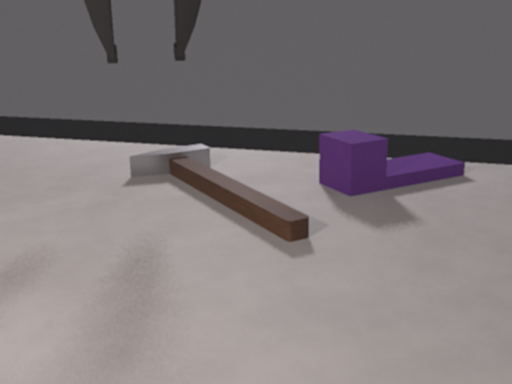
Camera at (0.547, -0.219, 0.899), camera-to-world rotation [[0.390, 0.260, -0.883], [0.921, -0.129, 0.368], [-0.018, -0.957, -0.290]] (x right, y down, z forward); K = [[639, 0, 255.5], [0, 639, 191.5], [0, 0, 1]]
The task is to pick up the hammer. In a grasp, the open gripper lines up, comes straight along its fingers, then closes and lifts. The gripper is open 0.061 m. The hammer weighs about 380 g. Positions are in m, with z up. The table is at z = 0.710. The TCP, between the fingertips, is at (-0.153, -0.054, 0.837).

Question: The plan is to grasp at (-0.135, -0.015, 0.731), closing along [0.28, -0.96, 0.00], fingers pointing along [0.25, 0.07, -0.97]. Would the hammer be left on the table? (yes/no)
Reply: yes
